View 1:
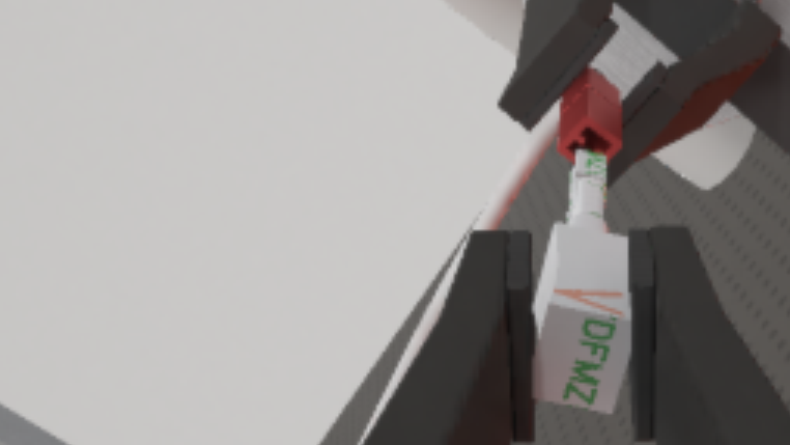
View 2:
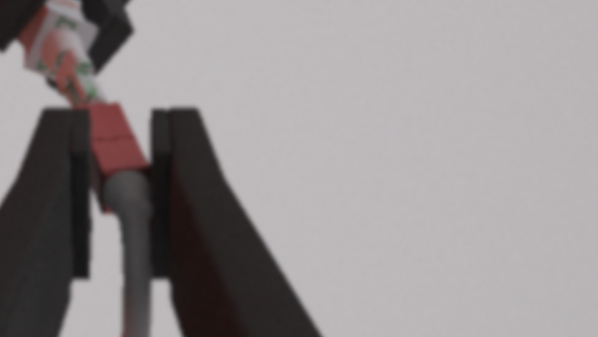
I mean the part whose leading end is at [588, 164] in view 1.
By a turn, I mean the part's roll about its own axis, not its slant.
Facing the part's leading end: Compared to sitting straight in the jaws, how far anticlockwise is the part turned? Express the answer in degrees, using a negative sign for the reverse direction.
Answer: 14.3

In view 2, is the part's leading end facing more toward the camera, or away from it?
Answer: Toward
